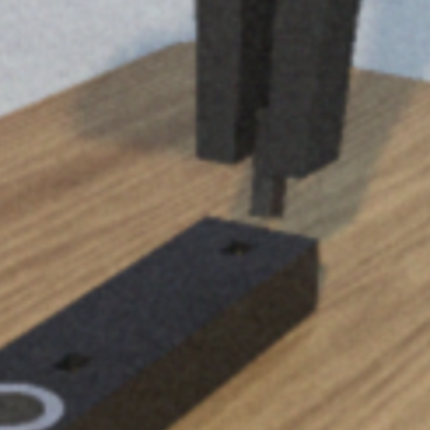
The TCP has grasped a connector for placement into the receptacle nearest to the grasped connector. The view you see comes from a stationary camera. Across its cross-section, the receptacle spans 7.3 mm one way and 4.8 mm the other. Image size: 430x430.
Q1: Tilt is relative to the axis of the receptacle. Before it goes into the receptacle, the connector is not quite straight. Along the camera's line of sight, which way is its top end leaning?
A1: Away from the camera
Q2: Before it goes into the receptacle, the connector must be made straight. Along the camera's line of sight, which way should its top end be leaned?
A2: Toward the camera
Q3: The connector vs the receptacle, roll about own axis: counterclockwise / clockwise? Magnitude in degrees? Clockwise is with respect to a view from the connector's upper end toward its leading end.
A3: Can't tell exactly from this view: probably between 31° clockwise and 14° counterclockwise. A closer look or another angle would help.
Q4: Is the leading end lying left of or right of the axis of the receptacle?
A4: Right
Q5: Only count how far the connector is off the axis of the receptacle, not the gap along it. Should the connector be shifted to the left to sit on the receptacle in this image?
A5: Yes
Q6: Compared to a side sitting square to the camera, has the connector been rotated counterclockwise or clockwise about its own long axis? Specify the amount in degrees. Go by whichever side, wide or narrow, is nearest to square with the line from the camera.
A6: Unclear from this view: probably between 46° clockwise and 1° clockwise. A closer look or another angle would help.
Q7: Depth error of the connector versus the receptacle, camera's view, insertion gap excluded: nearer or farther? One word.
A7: nearer
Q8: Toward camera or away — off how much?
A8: 3.8 mm toward the camera.
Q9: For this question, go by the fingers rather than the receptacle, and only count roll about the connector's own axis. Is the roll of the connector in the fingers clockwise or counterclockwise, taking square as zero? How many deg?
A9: Can't tell exactly from this view: probably between 37° clockwise and 8° counterclockwise. I'd look again from closer, or from another side.
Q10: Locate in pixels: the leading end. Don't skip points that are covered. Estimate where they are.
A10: (265, 217)
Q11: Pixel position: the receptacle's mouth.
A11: (238, 248)
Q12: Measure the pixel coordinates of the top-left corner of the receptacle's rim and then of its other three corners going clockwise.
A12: (218, 251), (235, 240), (257, 244), (240, 256)
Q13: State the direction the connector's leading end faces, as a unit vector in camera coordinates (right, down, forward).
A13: [-0.10, 0.99, 0.06]
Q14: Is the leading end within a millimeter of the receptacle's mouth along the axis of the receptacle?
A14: No
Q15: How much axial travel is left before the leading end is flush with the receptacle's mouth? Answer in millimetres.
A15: 8.2 mm
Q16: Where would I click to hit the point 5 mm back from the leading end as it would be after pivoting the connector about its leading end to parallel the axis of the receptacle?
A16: (266, 192)
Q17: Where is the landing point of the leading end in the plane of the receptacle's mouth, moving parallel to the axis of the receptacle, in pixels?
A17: (264, 256)
